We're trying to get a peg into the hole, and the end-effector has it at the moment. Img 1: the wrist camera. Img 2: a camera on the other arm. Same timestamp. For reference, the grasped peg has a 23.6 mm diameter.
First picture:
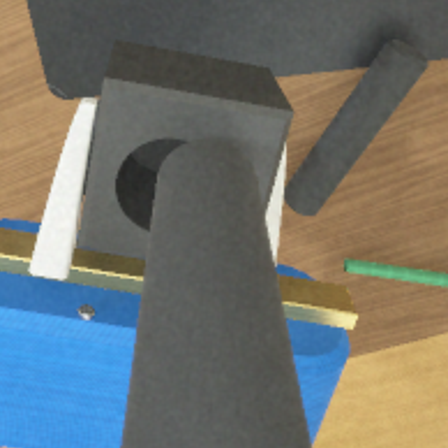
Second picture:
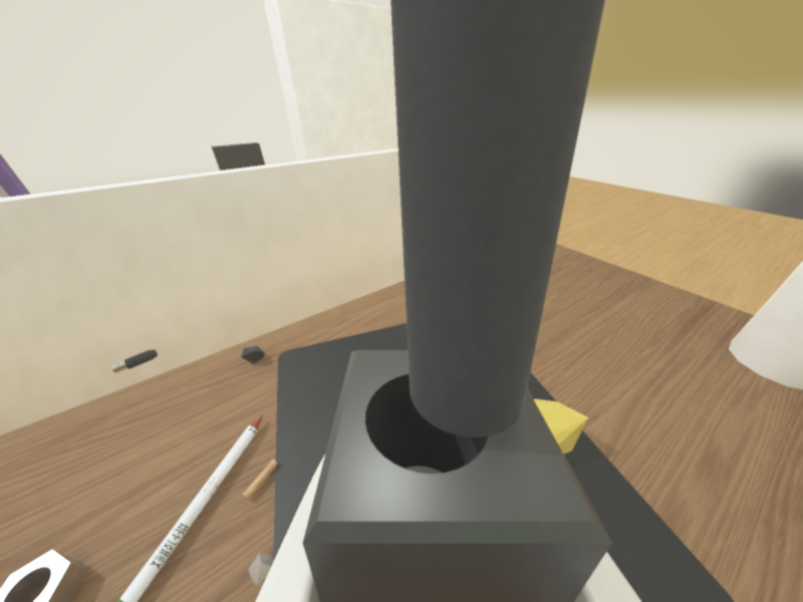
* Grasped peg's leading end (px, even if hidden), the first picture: (206, 182)
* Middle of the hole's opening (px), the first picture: (168, 187)
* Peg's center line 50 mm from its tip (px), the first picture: (211, 312)
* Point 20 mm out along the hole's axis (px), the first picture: (169, 229)
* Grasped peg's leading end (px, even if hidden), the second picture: (464, 395)
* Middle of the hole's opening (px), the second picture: (426, 413)
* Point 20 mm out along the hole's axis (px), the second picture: (430, 332)
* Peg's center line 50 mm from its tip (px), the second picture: (482, 127)
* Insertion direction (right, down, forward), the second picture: [0.00, 0.89, 0.45]
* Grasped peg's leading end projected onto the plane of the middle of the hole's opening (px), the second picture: (463, 400)
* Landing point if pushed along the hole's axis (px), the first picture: (206, 180)
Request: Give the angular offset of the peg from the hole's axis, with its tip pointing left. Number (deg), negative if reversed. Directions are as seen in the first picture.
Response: -3
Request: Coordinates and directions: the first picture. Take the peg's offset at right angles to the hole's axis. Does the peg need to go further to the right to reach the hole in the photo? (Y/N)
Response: N
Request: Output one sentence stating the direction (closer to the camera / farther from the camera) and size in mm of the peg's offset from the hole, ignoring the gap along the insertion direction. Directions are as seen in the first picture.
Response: The peg is 1.2 mm closer to the camera.
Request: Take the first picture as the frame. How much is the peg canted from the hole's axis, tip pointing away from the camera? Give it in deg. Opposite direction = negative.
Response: 0
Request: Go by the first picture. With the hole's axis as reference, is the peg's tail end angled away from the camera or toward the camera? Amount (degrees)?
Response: 0°
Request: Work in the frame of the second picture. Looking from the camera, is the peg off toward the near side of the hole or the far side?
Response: Far side
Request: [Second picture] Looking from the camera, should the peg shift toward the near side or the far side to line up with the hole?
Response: Near side
